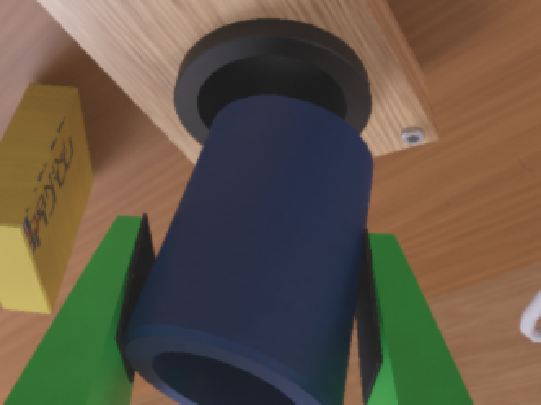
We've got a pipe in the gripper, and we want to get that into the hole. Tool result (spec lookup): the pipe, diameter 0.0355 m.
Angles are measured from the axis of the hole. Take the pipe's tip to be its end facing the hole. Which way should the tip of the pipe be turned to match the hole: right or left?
Left
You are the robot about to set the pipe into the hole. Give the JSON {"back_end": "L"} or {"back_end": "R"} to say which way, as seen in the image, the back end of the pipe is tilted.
{"back_end": "L"}
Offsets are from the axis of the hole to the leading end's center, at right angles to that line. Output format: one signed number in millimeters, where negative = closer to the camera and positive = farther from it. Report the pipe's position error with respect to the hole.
-3.2
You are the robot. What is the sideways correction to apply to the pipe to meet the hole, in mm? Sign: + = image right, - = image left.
-4.3 mm
